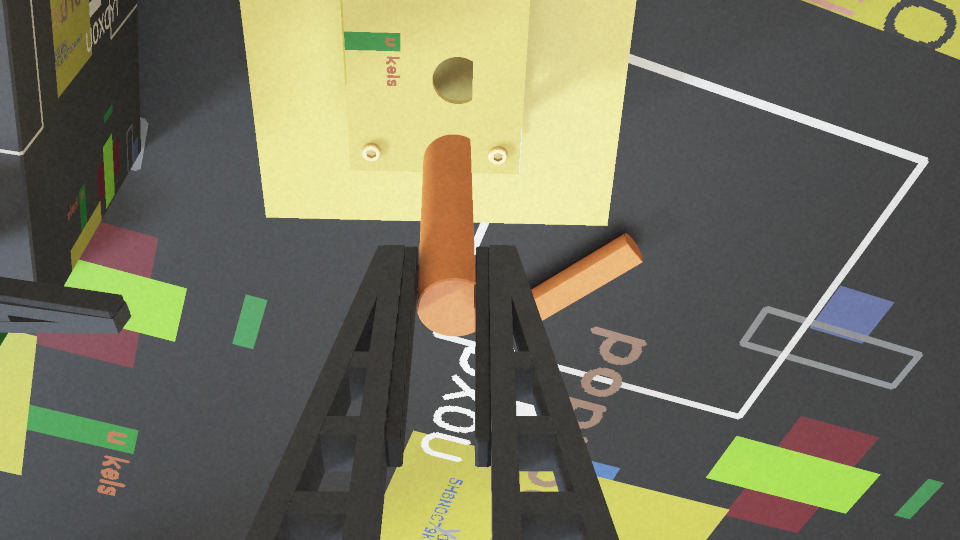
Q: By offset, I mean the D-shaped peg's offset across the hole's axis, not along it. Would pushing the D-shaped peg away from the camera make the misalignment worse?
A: No

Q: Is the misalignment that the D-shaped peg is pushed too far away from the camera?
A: No

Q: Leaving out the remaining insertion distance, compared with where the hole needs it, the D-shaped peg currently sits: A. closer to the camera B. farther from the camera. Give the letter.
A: A
